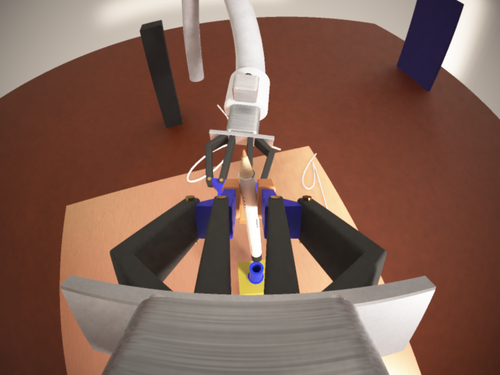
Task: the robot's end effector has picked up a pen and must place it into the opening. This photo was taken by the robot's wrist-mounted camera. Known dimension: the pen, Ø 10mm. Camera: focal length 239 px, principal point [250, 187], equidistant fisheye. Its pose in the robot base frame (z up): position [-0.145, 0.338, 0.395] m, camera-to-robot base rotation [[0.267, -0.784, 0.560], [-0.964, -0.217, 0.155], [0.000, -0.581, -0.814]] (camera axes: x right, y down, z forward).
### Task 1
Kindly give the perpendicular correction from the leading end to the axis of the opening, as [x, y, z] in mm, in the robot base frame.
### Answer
[2.9, 0.0, 0.0]
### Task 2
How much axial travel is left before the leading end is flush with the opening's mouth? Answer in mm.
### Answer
Can't tell exactly at this size: about 33 to 62 mm. A closer look would settle it.
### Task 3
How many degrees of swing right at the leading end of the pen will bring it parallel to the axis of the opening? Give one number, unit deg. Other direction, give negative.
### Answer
-5
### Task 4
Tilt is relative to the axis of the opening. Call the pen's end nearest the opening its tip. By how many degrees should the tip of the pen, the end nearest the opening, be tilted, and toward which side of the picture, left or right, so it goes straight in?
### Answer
5° to the left
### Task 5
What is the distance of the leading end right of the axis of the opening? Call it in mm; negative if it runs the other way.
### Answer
-0.5
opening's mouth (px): [256, 268]
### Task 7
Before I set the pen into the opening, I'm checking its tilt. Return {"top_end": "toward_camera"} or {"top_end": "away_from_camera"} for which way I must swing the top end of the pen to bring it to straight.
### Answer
{"top_end": "toward_camera"}
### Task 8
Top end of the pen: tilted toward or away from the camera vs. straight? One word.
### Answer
away
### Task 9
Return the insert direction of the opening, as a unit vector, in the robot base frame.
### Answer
[0.00, 0.00, -1.00]
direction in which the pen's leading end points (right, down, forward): [0.08, 0.67, 0.74]
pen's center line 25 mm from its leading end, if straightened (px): [257, 249]
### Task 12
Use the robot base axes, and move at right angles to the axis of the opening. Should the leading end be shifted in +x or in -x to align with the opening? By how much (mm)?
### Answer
2.9 mm +x
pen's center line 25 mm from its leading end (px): [255, 246]
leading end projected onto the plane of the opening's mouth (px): [255, 270]
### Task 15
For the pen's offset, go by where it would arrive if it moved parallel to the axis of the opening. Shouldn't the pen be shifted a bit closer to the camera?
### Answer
No
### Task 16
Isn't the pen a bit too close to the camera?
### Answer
Yes
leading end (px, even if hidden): [256, 258]
